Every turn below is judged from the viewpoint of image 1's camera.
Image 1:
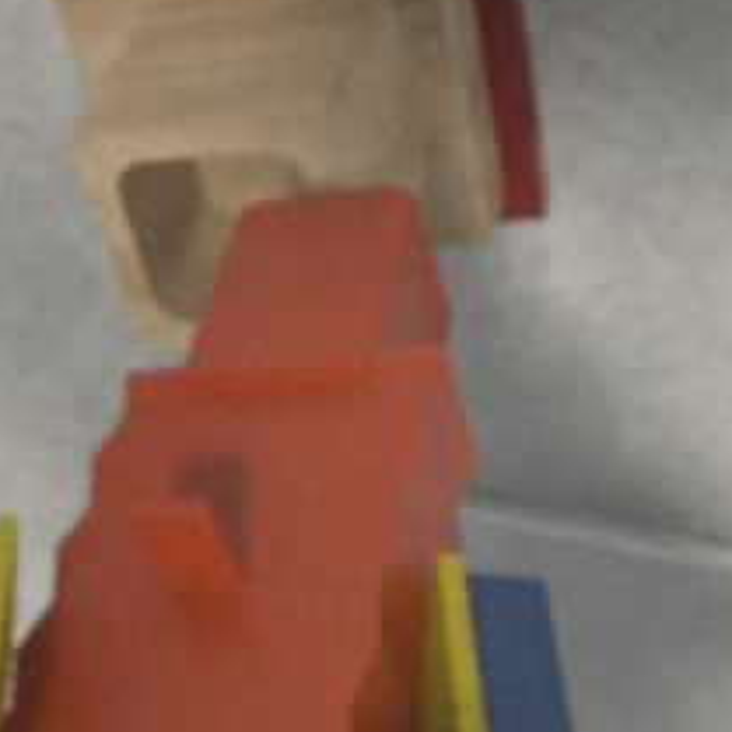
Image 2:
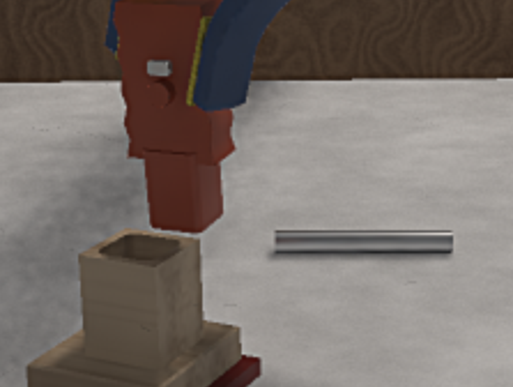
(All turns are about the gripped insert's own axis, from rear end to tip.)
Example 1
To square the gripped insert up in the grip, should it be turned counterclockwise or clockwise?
clockwise
